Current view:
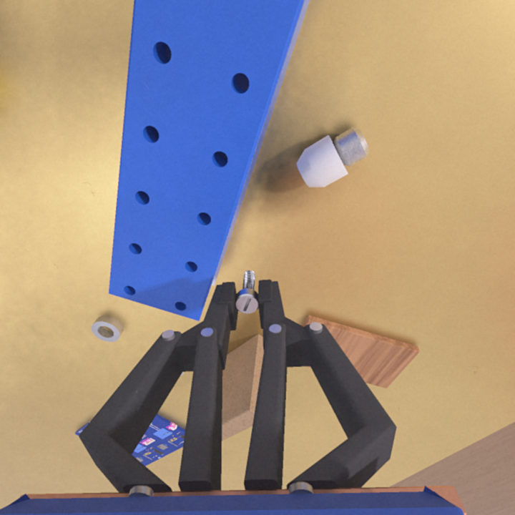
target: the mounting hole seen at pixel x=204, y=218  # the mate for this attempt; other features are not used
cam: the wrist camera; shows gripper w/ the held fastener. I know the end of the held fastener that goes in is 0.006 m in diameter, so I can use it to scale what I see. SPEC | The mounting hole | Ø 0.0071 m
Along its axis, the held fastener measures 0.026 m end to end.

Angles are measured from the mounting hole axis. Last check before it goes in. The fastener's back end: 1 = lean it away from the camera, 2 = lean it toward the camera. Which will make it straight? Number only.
1

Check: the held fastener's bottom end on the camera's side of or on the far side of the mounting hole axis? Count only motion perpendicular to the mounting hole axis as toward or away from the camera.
Far side

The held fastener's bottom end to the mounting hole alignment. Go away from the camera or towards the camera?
Towards

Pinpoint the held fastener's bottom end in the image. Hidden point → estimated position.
(249, 274)

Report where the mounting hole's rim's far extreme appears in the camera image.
(202, 224)

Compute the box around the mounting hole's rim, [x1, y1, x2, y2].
[196, 212, 211, 225]

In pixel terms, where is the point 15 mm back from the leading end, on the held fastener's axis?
(248, 290)

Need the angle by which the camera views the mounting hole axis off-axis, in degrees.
29.8

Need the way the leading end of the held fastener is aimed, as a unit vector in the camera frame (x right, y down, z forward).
[0.02, -0.49, 0.87]

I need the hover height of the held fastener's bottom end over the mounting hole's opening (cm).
0.2

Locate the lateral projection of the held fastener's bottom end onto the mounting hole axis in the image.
(203, 220)

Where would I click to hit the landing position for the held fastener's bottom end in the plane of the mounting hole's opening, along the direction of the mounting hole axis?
(249, 272)
